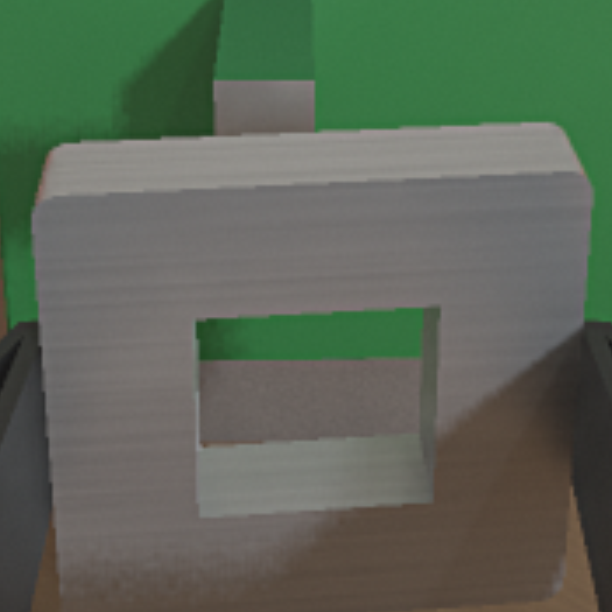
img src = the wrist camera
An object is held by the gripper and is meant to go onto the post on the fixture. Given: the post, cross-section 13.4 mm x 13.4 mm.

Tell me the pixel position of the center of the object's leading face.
[310, 349]

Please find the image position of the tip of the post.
[264, 125]

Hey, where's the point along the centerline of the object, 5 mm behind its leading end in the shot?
[314, 386]

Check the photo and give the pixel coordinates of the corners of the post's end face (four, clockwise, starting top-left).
[213, 80], [314, 79], [314, 168], [215, 169]

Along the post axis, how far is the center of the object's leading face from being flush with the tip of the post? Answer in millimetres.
38.7 mm

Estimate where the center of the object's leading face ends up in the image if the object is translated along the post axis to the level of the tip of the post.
[306, 140]

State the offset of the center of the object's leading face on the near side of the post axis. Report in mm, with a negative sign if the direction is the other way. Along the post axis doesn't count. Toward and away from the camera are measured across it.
-2.2

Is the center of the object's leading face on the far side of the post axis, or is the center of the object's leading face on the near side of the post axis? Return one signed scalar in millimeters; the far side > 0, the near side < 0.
2.2

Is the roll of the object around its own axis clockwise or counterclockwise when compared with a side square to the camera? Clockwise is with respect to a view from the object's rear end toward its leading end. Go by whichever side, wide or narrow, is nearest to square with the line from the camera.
Clockwise

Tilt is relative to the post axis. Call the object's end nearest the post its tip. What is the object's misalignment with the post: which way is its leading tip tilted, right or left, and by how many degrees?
Left, 4 degrees

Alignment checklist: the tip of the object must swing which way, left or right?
right

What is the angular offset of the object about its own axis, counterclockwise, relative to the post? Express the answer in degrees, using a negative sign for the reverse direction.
0

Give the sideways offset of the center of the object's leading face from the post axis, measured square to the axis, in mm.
6.1
